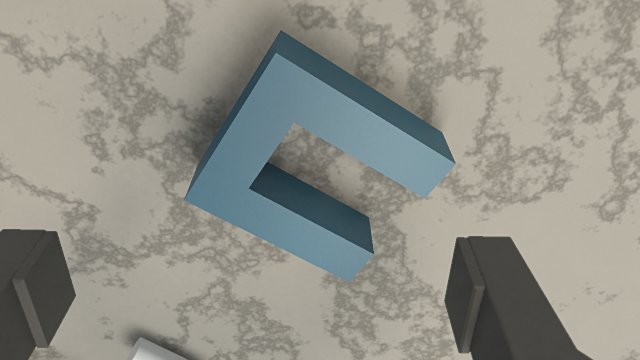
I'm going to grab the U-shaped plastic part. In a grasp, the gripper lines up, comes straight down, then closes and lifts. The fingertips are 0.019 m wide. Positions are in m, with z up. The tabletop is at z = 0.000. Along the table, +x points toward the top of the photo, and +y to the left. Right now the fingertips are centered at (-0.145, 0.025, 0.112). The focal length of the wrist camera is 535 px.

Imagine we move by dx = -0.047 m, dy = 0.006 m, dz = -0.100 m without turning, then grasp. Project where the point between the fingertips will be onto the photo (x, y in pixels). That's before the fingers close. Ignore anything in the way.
(275, 196)

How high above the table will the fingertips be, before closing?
0.012 m

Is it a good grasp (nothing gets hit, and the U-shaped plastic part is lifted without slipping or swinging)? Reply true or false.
true

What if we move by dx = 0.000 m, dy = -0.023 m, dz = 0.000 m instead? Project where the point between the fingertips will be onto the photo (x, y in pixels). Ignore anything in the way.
(362, 266)

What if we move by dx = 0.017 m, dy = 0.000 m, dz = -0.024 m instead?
(264, 149)

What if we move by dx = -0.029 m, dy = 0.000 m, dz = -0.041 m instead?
(277, 249)

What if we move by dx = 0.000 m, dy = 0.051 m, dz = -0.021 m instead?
(67, 213)
